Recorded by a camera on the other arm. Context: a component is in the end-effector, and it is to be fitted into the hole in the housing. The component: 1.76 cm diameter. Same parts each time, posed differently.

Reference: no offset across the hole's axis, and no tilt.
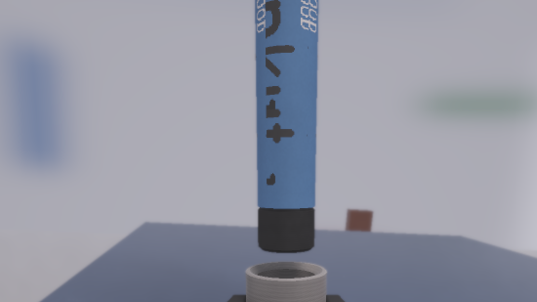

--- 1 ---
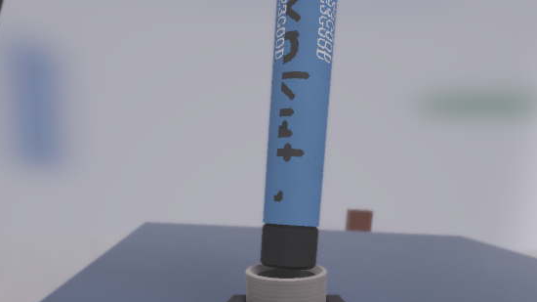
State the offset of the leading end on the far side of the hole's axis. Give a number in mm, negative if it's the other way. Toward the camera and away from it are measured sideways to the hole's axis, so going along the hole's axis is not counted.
0.1

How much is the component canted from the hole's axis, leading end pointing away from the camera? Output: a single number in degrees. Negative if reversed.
-6

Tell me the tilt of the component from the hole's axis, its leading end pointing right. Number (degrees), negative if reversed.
-4
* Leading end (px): (287,266)
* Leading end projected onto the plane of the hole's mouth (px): (287,269)

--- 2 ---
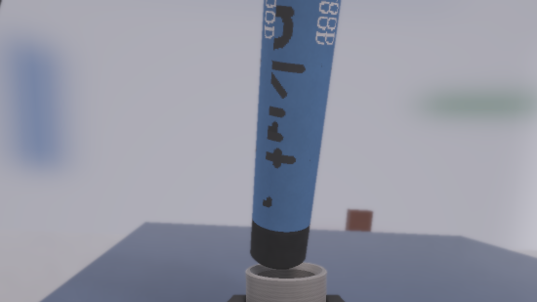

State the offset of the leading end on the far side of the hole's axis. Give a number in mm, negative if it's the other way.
0.7

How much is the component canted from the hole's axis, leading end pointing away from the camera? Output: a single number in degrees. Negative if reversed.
19

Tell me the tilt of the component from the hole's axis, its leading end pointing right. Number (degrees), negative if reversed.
-5
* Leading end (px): (277,255)
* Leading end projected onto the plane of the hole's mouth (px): (277,268)
